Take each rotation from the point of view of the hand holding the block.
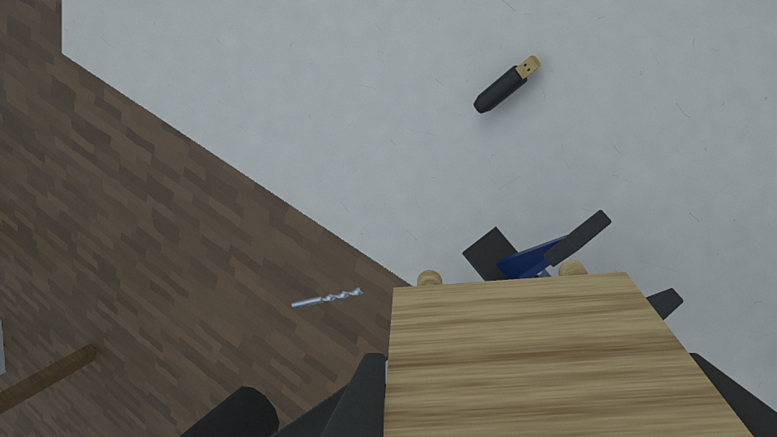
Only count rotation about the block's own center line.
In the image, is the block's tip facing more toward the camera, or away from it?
Away
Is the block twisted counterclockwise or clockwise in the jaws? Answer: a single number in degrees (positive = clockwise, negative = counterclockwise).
-5
